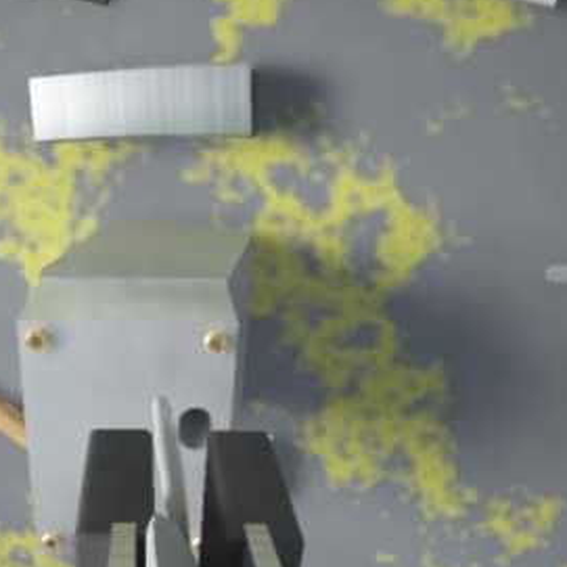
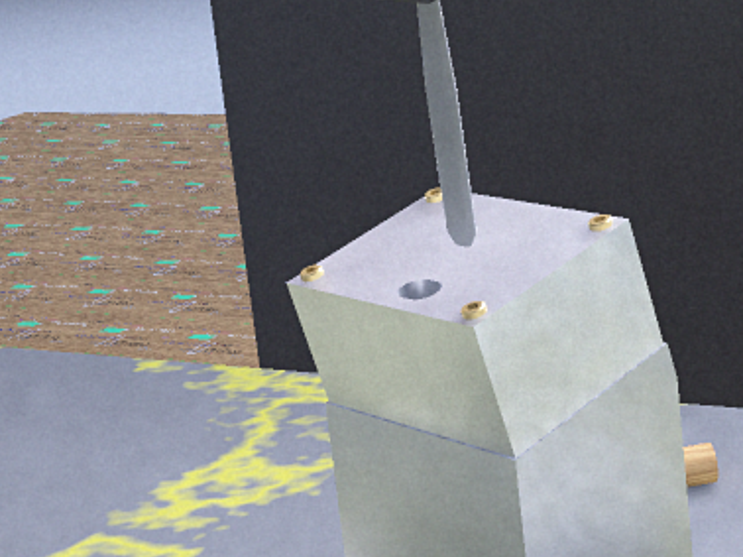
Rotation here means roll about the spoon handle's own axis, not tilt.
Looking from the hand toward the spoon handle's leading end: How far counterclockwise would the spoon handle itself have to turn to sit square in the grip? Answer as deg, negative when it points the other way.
-19.8

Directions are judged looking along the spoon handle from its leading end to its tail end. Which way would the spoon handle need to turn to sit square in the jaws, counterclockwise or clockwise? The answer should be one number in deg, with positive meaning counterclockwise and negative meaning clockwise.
19.8

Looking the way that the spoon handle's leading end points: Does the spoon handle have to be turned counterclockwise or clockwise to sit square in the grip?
Clockwise
